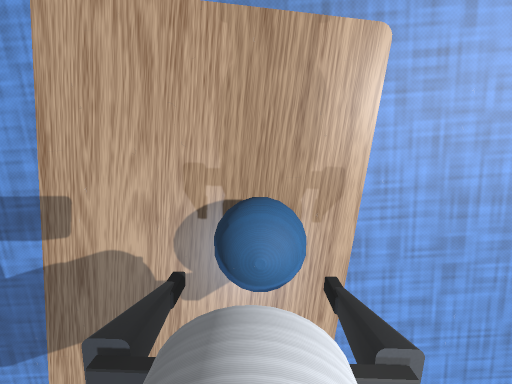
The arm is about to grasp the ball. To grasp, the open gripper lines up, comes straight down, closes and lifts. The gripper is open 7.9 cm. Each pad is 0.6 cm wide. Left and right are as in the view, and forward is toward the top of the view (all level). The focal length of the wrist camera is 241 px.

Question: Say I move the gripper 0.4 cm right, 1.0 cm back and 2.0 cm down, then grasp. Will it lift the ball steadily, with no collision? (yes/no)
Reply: no

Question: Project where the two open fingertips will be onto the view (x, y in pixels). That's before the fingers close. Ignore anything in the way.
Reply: (201, 276) and (320, 280)

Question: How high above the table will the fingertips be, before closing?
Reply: 3.4 cm

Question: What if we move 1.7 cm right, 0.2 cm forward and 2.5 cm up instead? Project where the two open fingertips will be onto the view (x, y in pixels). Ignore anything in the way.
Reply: (205, 303) and (374, 309)

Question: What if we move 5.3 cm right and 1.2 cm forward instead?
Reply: (279, 259) and (420, 263)
